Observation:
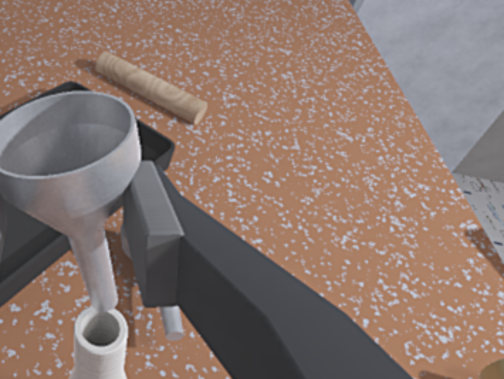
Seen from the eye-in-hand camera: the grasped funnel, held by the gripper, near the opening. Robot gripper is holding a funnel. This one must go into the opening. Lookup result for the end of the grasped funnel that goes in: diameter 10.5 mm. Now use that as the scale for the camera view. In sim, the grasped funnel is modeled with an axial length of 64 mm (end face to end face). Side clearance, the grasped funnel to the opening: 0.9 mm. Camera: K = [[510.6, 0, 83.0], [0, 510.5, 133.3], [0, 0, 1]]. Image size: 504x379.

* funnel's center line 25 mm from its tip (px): (89, 243)
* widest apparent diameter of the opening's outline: 40 px
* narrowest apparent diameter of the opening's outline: 36 px
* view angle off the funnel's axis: 40°
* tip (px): (104, 300)
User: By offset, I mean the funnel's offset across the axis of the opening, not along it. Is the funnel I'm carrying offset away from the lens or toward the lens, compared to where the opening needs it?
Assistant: It's offset away from the lens.
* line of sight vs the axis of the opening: 31°
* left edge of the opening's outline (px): (80, 326)
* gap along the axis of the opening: 6.1 mm
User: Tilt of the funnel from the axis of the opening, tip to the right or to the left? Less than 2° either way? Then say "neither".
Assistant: right
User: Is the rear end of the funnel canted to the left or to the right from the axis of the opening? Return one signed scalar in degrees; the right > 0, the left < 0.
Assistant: -12
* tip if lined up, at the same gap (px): (101, 317)
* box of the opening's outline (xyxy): [80, 310, 120, 347]
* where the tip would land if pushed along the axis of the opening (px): (103, 311)
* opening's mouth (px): (100, 328)
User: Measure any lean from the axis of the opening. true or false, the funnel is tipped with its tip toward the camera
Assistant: true
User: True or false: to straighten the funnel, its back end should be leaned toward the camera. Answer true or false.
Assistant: true
